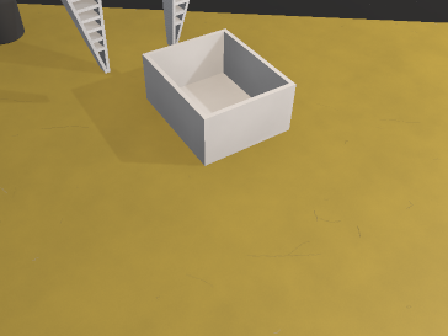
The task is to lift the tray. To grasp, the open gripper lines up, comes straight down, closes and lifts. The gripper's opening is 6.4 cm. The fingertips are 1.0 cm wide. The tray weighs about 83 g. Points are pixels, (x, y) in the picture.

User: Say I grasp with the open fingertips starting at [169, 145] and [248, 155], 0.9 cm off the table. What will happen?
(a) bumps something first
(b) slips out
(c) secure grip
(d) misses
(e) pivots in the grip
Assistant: b
